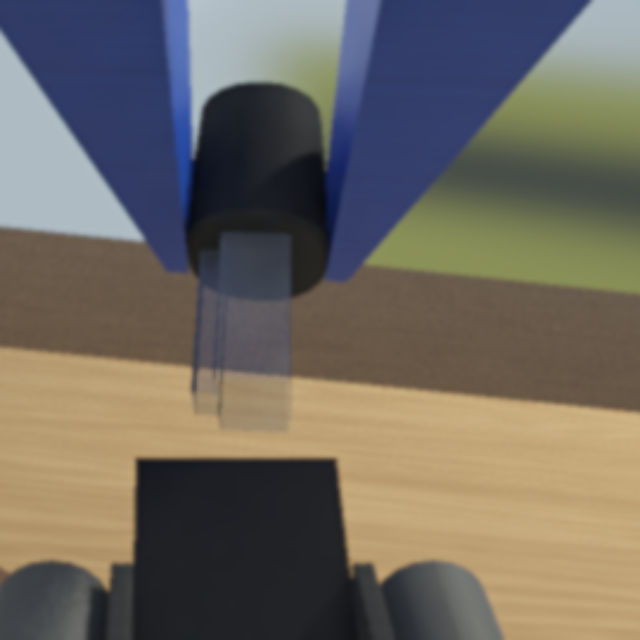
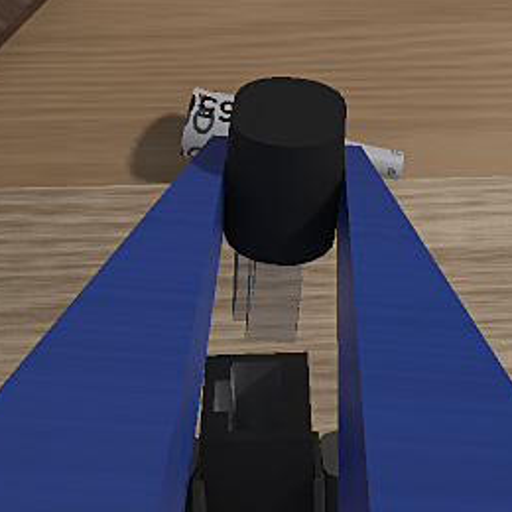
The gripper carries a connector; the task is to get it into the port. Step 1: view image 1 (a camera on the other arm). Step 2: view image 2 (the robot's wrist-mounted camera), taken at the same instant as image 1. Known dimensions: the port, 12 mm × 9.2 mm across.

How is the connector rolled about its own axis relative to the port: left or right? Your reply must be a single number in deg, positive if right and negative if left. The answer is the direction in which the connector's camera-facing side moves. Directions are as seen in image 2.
-6

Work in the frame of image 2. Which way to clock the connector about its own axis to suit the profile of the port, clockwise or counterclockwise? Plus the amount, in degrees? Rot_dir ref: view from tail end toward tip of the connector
counterclockwise, 6°

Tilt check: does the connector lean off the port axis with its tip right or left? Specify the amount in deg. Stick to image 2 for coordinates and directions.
left, 5°

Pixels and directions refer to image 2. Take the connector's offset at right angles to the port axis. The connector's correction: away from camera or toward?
Toward the camera.

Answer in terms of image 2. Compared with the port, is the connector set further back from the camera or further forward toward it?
Further back

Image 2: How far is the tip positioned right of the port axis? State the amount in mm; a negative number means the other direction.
3.0

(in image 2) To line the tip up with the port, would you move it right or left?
left
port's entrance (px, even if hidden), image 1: (230, 490)
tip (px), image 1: (252, 407)
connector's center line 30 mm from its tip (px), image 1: (260, 144)
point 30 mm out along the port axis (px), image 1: (216, 177)
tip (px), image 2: (274, 312)
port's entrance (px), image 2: (256, 394)
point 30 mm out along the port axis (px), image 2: (245, 218)
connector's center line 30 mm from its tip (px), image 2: (288, 124)
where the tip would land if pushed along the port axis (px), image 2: (276, 360)
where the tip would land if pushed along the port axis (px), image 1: (259, 514)

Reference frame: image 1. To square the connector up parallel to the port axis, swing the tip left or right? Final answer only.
right
